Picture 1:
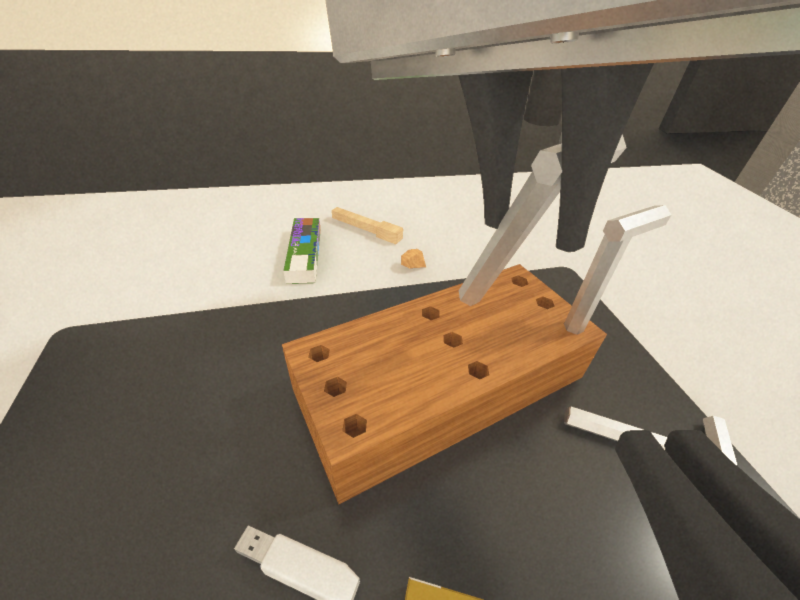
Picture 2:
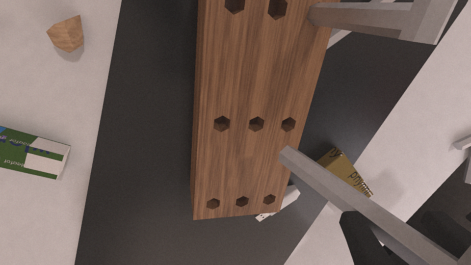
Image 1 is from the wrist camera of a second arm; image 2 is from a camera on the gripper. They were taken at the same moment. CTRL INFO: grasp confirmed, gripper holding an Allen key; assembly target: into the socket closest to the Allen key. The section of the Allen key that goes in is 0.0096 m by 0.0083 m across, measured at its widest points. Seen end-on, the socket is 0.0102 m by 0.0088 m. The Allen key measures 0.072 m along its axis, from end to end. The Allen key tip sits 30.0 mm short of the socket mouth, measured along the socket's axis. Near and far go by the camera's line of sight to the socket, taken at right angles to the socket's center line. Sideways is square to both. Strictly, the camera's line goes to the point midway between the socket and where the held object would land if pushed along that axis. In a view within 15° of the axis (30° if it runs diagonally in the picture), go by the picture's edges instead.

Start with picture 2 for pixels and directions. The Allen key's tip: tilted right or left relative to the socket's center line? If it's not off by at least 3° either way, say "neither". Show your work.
Tip at (284, 153)
50 mm back along its center line: (398, 235)
If it were straight, that would be at (358, 252)
The difference has a component of 45.0 px right
At about 3.54 px/mm, that's 45.0 / 3.54 = 12.7 mm
Its tail end leans asin(12.7 / 50) = 15° that way, so its tip points left
Answer: left

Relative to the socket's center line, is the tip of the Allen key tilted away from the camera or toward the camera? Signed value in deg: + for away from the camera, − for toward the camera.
-12

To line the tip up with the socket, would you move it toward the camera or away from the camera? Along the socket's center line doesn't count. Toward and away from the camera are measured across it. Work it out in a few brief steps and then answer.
Picture 2: tip at (284, 153), socket at (256, 124)
Picture 1: tip at (468, 296), socket at (452, 339)
Let g be the gap along the axis, d the offset away from picture 2's camera, and s the offset to the right in picture 2
s ≈ 3.3 mm
In picture 2 it looks 18.2 mm out along the axis: 0.54 g + 0.84 d - 0.02 s = 18.2
In picture 1 it looks 18.3 mm out along the axis: 0.68 g - 0.72 d - 0.09 s = 18.3
Solving: g = 30.0 mm, d = 2.5 mm
Answer: toward
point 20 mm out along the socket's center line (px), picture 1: (458, 308)
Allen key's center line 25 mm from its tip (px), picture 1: (493, 260)
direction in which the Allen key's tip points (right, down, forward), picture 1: [-0.20, 0.51, 0.83]
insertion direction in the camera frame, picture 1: [-0.04, 0.74, 0.67]
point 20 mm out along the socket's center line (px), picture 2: (268, 142)
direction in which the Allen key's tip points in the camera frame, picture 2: [-0.53, -0.43, 0.73]
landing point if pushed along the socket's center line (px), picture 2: (263, 124)
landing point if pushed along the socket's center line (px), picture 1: (458, 345)

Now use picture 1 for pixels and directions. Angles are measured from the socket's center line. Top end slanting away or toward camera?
toward

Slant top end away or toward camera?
away
